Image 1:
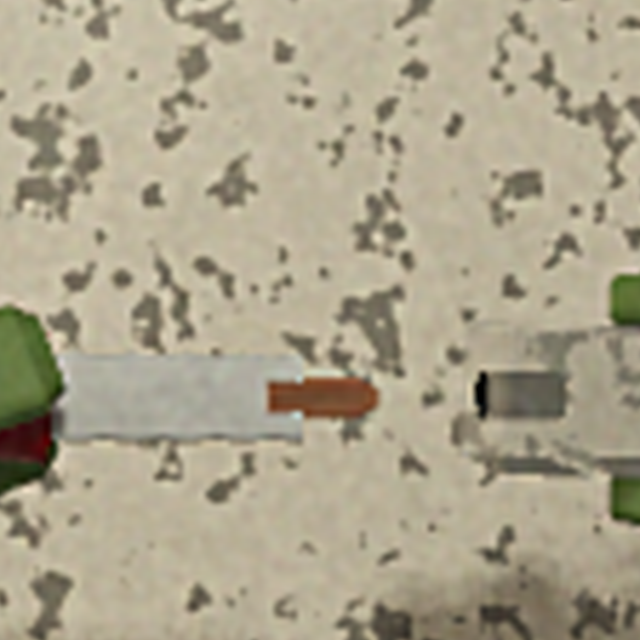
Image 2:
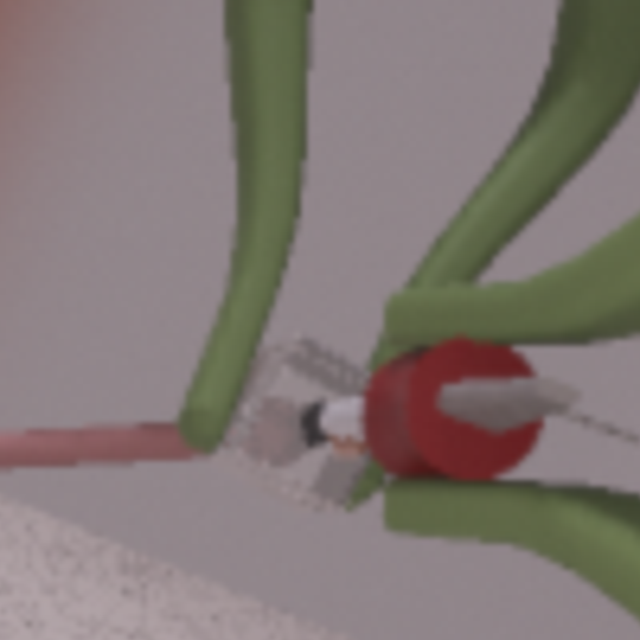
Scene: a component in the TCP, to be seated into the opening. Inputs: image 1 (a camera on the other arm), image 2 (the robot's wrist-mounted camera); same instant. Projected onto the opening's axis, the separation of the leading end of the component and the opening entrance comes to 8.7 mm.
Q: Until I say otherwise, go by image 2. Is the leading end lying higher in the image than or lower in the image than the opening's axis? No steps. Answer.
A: lower

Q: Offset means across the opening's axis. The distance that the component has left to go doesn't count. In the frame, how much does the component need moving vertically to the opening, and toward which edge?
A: 1.4 mm, toward the top edge

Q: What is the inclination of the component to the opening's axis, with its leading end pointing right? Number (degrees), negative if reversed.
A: -1

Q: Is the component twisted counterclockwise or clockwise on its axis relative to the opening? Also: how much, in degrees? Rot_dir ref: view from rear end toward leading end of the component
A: Can't tell exactly from this view: somewhere between 2° counterclockwise and 36° counterclockwise. A closer look or another angle would help.
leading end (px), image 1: [378, 398]
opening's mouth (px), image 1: [482, 394]
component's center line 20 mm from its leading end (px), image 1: [142, 397]
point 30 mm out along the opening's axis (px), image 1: [128, 386]
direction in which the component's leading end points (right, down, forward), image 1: [0.98, 0.00, 0.22]
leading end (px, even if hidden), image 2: [341, 432]
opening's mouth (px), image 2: [322, 422]
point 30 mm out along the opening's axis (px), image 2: [397, 406]
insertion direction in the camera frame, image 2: [-0.06, 0.06, 1.00]
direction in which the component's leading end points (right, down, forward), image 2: [-0.09, 0.07, 0.99]
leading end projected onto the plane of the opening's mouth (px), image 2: [321, 436]
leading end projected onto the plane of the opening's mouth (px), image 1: [477, 400]
